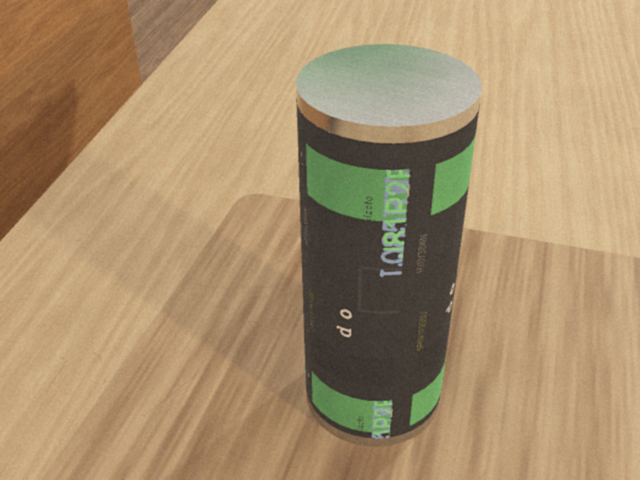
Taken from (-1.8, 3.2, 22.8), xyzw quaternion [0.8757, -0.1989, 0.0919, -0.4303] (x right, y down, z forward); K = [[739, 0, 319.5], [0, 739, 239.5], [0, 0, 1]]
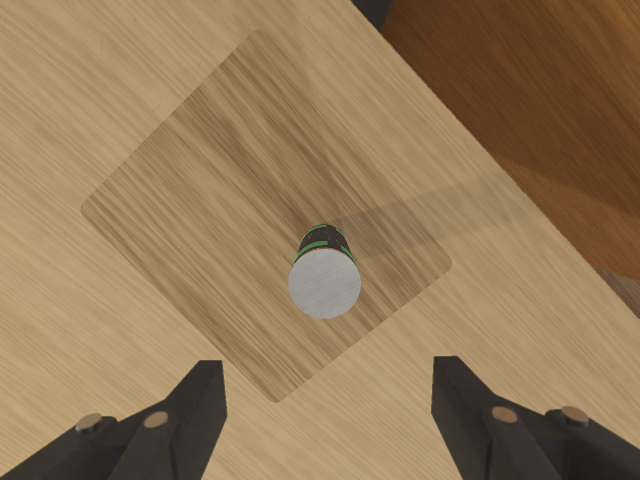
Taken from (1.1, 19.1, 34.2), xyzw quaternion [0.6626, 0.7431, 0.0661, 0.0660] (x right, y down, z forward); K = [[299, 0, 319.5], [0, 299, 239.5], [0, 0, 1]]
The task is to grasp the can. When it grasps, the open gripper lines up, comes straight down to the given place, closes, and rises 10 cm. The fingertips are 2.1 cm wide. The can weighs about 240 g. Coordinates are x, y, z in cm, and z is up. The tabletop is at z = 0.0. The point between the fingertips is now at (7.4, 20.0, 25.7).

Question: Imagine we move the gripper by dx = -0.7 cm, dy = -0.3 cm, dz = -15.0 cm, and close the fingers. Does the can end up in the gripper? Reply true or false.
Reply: true

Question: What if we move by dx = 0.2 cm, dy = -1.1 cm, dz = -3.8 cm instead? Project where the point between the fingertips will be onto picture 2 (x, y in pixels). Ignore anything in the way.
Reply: (301, 332)

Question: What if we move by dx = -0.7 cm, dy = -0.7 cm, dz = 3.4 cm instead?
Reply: (298, 464)
